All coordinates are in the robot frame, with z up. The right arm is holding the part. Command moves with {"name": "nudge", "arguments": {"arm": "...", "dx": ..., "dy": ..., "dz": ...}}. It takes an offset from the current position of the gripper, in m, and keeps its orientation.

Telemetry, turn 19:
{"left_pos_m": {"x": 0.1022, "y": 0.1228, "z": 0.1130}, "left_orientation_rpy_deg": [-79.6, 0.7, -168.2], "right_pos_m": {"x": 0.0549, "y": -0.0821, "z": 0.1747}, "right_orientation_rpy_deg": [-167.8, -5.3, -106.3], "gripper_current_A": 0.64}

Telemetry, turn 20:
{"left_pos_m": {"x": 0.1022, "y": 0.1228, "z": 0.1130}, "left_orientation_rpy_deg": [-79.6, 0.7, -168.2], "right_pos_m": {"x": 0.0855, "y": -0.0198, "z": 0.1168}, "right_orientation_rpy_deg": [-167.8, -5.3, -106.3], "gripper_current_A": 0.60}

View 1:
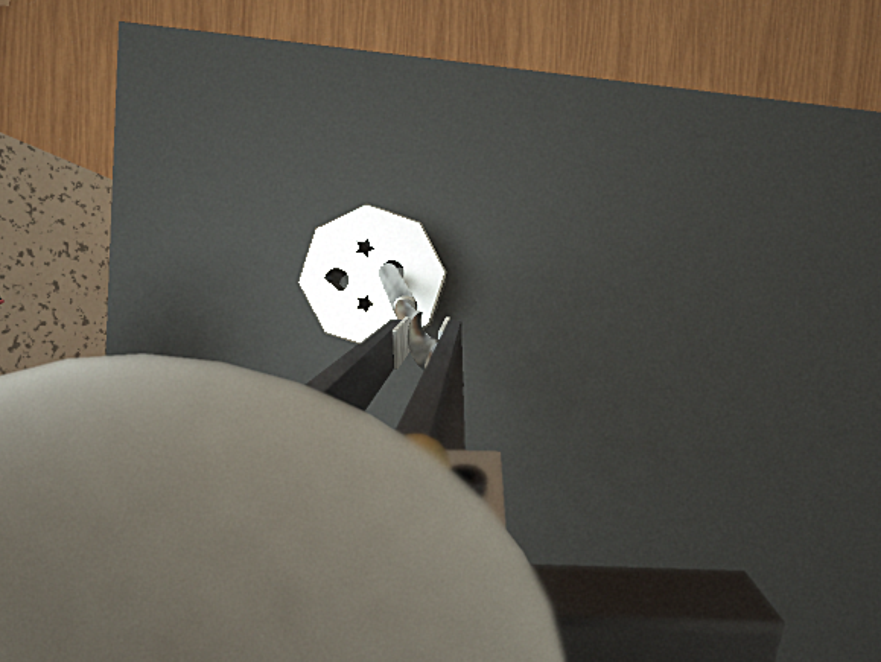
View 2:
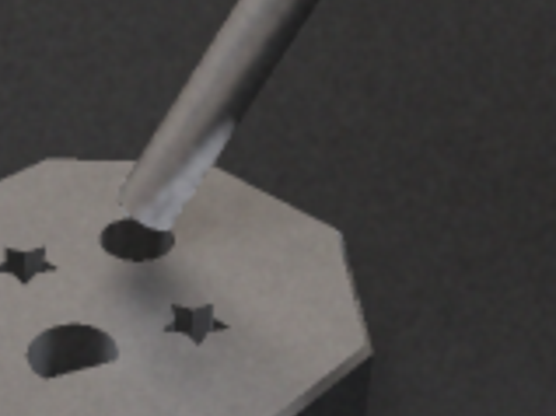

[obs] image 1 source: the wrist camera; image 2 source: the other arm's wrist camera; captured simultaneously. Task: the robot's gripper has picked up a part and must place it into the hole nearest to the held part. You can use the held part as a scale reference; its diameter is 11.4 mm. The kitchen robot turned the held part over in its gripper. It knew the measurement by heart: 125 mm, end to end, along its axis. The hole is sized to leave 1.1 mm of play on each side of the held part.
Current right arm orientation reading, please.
[-167.8, -5.3, -106.3]
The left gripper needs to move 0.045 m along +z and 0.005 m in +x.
{"name": "nudge", "arguments": {"arm": "left", "dx": 0.0050, "dy": 0.0000, "dz": 0.0450}}
